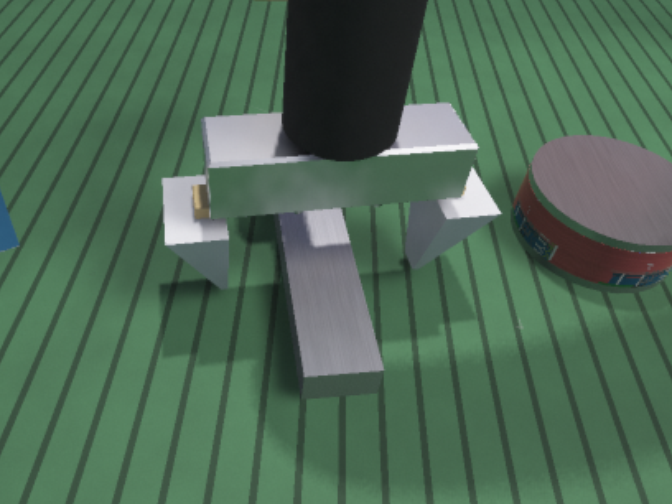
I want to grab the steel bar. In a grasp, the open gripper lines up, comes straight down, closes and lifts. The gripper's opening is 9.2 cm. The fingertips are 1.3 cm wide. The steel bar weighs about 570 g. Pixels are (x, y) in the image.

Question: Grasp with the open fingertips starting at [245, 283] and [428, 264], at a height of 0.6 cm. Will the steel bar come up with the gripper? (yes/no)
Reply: yes
